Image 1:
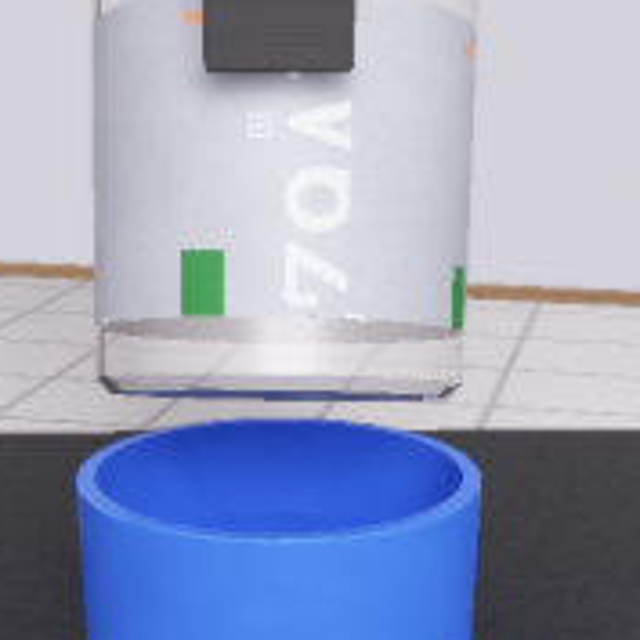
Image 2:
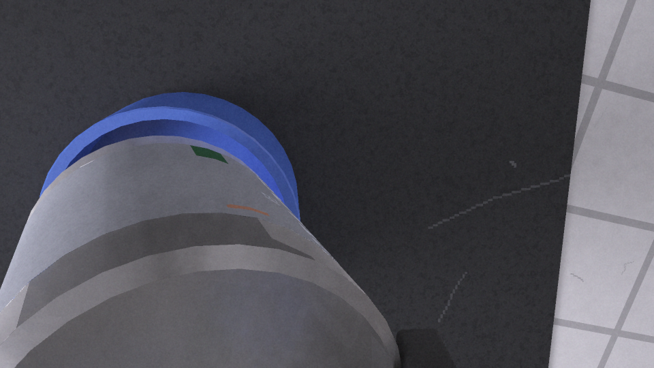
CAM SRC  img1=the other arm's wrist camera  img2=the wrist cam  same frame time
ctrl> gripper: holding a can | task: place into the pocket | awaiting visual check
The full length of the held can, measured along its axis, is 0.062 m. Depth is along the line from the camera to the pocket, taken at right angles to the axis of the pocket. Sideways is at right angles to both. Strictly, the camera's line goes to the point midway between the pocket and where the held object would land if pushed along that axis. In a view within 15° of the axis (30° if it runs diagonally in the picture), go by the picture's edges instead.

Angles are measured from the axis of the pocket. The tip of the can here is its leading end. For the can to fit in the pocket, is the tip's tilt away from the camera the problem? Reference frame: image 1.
No
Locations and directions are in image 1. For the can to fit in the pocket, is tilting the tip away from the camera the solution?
Yes
